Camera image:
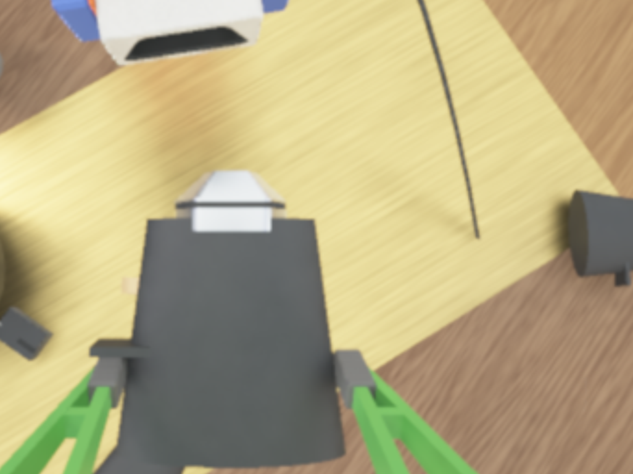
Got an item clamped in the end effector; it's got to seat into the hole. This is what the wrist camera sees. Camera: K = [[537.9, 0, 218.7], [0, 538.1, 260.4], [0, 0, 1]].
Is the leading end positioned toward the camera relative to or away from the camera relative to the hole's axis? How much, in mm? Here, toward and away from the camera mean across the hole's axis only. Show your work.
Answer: Leading end at (231, 172), hole at (184, 43)
Gap along the axis ≈ 30.2 mm
Pushed straight in, it lands at (212, 44)
Its miss has a component of 6.0 px away from the camera
Scale that way ≈ 1.3 px/mm
Offset = 6.0 / 1.3 = 4.6 mm
=> away, 4.6 mm
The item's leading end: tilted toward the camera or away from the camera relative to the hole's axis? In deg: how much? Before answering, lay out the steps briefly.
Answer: If it were straight, the item would be seen about 87° from end-on
It's seen about 84° from end-on
Its rear end leans 87 - 84 = 3° toward the camera, so its leading end points away from the camera
=> away, 3°
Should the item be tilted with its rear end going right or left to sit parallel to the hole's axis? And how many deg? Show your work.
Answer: Leading end at (231, 172)
50 mm back along its center line: (230, 374)
If it were straight, that would be at (259, 370)
The difference has a component of 29.2 px left
At about 3.99 px/mm, that's 29.2 / 3.99 = 7.3 mm
Its rear end leans asin(7.3 / 50) = 8° that way, so its leading end points right
=> right, 8°
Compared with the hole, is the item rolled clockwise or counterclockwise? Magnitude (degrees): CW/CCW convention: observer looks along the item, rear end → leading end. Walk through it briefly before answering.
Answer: Across its leading end, its midline runs from (205, 172) to (257, 172)
Matched to the hole, that would run from (205, 172) to (257, 172)
So it's rolled about 0°
=> 0°
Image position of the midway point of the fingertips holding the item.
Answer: (230, 360)
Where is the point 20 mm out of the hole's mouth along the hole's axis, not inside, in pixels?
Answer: (198, 131)
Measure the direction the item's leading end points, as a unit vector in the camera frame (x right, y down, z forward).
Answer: [0.00, -1.00, -0.06]
